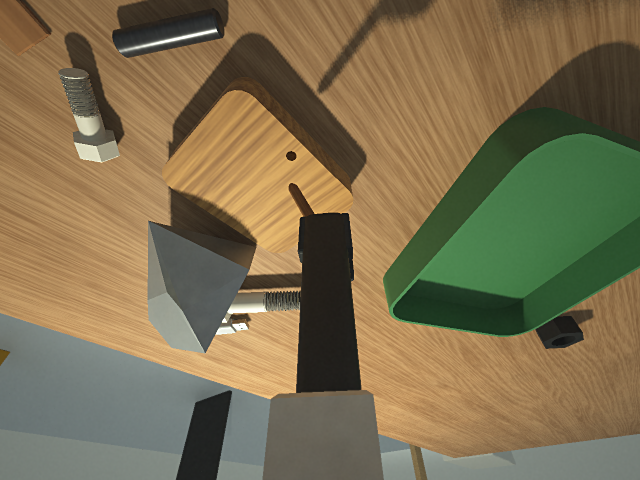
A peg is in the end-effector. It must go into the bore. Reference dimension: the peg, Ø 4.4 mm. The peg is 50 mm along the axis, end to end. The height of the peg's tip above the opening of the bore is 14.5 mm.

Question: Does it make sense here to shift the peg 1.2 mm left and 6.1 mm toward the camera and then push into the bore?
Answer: No. Swing the peg's rear end 19° left and 6° away from the camera, pivoting on its tip. Then make that move, and push it straight in.
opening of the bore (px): (291, 156)
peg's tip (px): (291, 185)
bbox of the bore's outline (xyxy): [286, 151, 296, 160]
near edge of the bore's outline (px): (291, 151)
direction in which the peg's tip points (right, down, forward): [-0.36, -0.63, 0.69]
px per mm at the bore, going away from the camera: 1.9
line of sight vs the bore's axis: 30°
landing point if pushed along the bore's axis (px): (292, 167)
